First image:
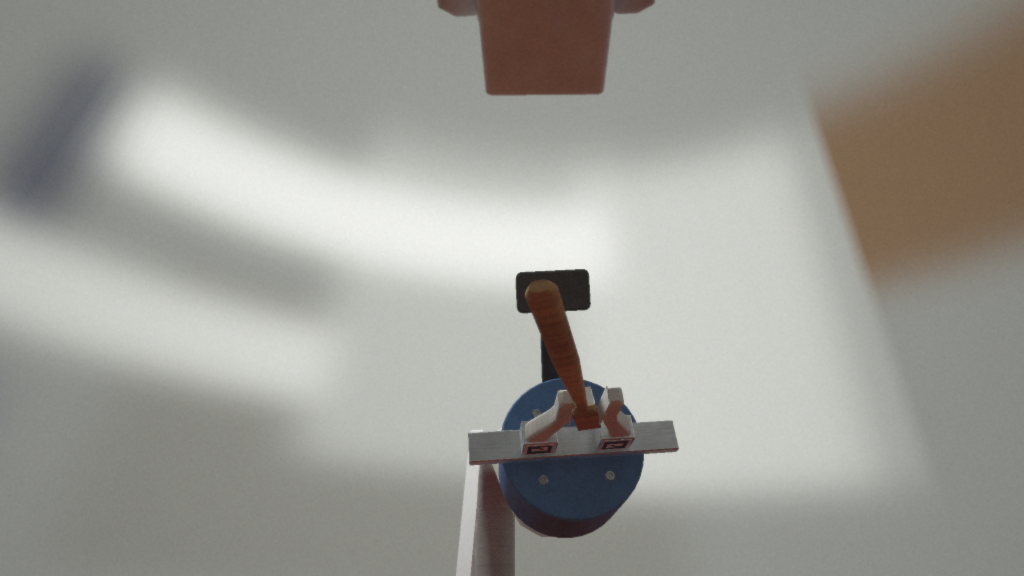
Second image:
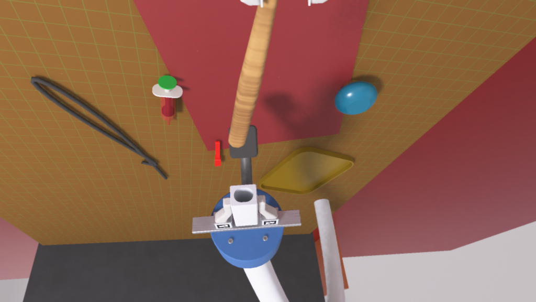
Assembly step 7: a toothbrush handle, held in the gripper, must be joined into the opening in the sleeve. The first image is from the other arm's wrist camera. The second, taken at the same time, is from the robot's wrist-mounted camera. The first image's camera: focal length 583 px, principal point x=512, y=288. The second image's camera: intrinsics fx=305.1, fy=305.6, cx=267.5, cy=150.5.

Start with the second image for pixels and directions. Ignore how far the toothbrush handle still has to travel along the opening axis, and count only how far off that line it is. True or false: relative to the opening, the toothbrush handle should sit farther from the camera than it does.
False

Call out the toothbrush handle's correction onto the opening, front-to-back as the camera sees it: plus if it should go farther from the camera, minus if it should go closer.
-5.5 mm

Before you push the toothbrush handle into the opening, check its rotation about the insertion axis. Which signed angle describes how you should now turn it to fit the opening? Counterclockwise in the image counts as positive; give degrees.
+6.4°

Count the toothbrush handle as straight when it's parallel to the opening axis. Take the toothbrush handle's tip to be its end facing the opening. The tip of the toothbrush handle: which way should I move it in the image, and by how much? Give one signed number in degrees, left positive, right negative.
-10.0°

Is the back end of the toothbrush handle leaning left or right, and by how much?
Right, 10.0°
